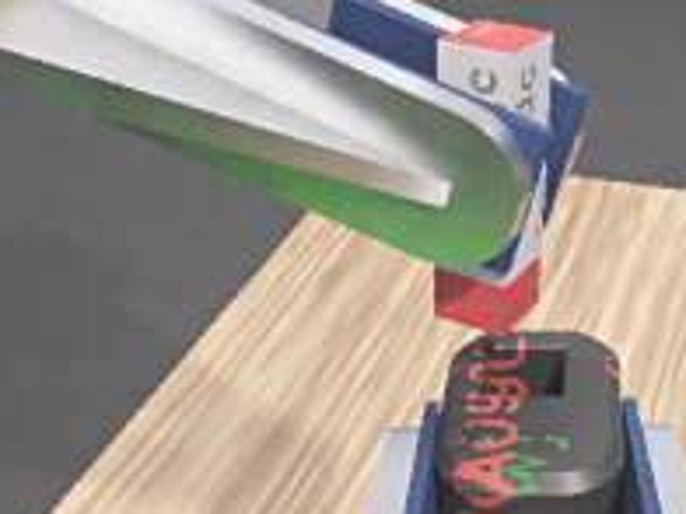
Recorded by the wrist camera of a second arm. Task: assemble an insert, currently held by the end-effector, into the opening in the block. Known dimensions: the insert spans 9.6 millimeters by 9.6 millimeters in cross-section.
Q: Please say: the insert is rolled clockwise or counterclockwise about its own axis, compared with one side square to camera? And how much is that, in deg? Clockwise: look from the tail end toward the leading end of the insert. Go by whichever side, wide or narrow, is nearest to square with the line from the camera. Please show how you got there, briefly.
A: Across its leading end, its midline runs from [453, 298] to [521, 319]
Square to the camera, that would run from [448, 307] to [525, 309]
So it's rolled about 28° clockwise
Answer: clockwise, 28°

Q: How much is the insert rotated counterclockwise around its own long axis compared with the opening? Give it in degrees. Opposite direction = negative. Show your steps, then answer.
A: Across its leading end, its midline runs from [453, 298] to [521, 319]
Matched to the opening, that would run from [448, 306] to [525, 311]
So it's rolled about 24° clockwise
Answer: -24

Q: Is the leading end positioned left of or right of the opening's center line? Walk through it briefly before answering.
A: Leading end at [486, 308], opening at [523, 369]
Gap along the axis ≈ 8.4 mm
Pushed straight in, it lands at [489, 365]
Its miss has a component of 33.8 px left
Scale that way ≈ 7.87 px/mm
Offset = 33.8 / 7.87 = 4.3 mm
Answer: left

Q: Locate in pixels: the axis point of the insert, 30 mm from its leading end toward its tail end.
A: [494, 82]

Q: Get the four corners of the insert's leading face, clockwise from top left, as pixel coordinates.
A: [433, 315], [472, 282], [538, 301], [502, 337]

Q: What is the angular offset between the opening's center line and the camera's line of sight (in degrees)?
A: 56°

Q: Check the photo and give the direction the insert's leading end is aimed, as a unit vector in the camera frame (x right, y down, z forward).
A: [-0.04, 0.93, 0.35]
